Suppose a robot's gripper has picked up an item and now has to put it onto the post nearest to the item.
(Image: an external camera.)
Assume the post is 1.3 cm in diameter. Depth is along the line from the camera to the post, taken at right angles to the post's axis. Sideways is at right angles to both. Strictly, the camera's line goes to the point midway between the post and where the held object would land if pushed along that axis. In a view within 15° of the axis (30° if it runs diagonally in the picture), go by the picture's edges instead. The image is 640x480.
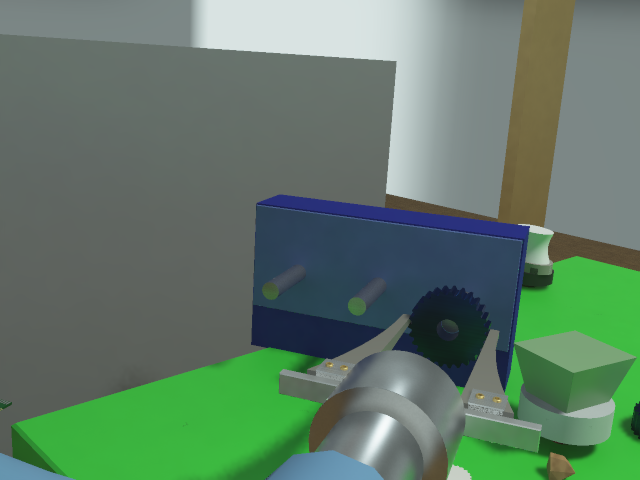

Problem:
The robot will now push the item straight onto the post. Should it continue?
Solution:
Yes. It's lined up and straight, so guide it straight on.
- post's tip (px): (451, 323)
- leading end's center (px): (451, 323)
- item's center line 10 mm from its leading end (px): (448, 328)
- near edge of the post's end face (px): (456, 315)
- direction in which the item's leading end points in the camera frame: [0.35, -0.21, 0.91]
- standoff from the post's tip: 1 mm
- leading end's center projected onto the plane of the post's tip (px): (451, 322)
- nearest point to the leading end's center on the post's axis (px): (451, 323)
